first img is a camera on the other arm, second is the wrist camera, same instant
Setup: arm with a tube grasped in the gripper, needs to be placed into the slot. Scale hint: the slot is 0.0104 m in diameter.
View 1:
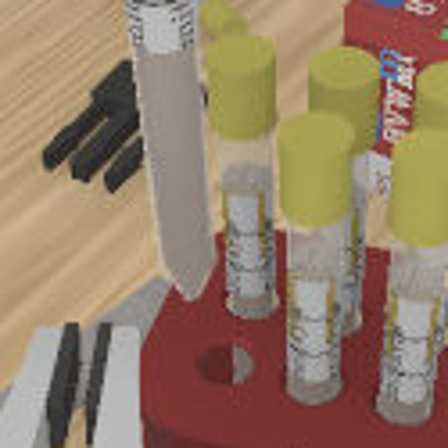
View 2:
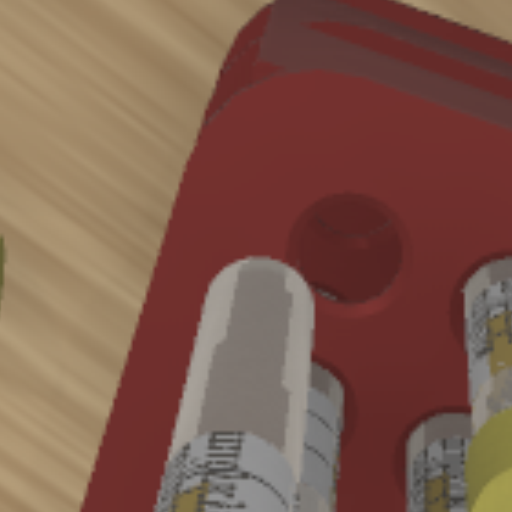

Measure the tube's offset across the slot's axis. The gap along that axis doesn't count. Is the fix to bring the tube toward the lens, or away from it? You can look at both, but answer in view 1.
Away from the lens, 6.6 mm.
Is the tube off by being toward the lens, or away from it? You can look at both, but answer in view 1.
Toward the lens, 6.6 mm.
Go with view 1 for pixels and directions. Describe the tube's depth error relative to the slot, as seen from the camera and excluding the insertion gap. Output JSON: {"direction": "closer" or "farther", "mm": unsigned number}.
{"direction": "closer", "mm": 6.6}
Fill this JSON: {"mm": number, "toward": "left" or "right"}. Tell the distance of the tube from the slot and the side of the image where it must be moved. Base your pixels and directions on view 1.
{"mm": 5.0, "toward": "right"}
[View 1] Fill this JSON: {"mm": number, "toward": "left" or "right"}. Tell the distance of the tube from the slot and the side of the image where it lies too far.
{"mm": 5.0, "toward": "left"}
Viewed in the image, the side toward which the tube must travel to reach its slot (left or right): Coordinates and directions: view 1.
Right
